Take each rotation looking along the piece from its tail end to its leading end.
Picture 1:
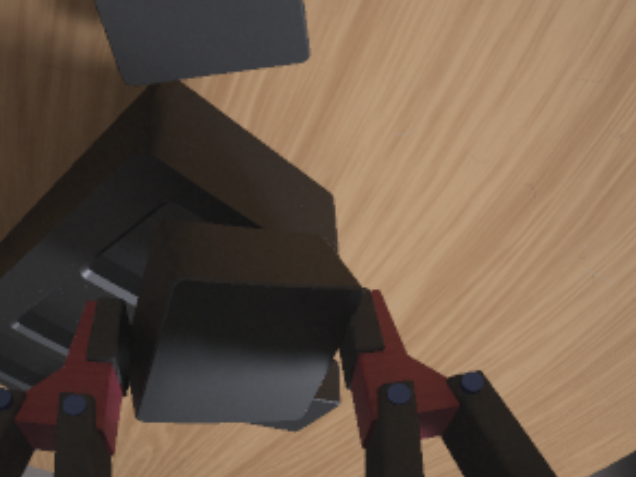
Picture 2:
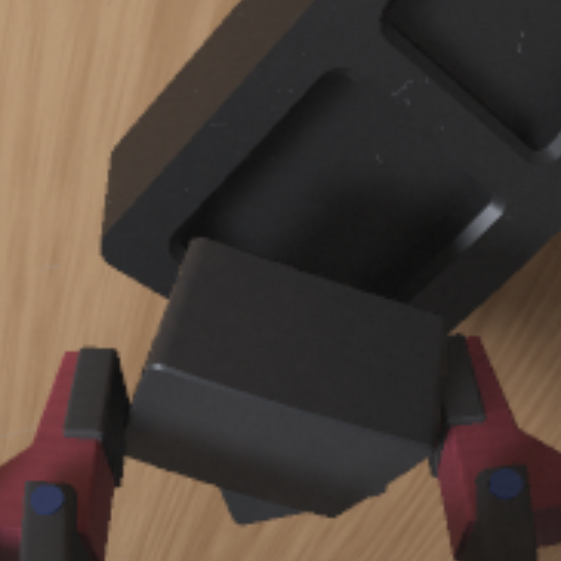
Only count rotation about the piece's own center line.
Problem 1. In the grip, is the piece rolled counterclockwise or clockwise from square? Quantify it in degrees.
Clockwise, 18°
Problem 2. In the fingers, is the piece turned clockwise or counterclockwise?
Clockwise
